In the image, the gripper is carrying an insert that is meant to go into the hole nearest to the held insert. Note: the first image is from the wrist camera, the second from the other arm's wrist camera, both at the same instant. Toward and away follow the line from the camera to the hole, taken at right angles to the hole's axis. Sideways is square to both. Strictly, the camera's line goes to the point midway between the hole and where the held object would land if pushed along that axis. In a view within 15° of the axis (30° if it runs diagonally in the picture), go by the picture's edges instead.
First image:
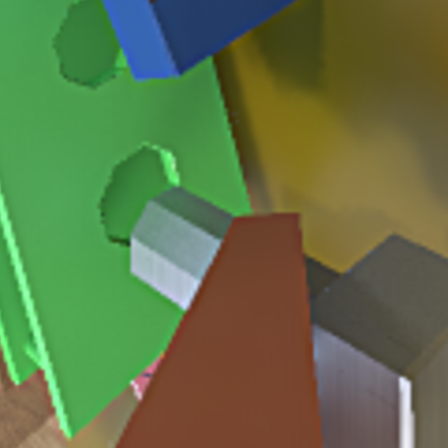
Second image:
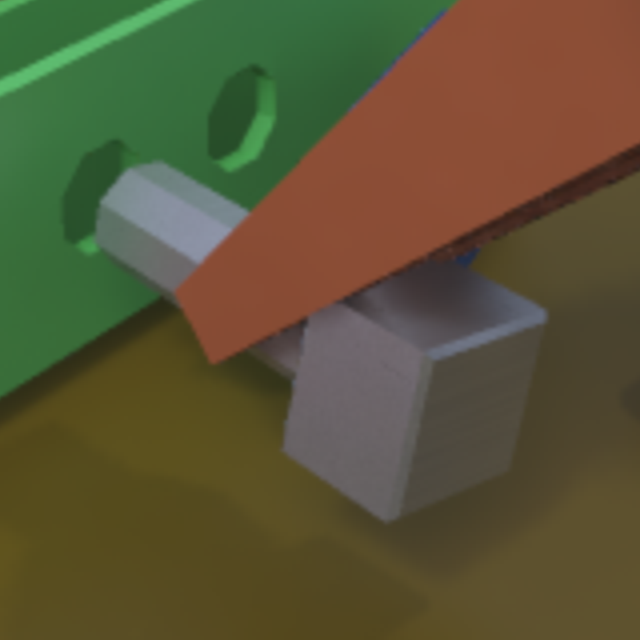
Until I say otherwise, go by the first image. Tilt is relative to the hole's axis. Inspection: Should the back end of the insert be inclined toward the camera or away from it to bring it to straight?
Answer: The back end should be inclined 6.8° toward the camera.
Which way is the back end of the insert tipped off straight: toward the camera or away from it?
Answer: The back end is tipped away from the camera.
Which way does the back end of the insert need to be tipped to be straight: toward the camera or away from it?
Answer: The back end needs to be tipped toward the camera.
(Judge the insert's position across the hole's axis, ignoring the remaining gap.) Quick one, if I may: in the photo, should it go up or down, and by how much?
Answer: Up, 4 mm
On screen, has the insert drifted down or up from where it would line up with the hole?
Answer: Down
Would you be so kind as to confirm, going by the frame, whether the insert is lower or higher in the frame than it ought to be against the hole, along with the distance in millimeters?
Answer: Lower, 4 mm
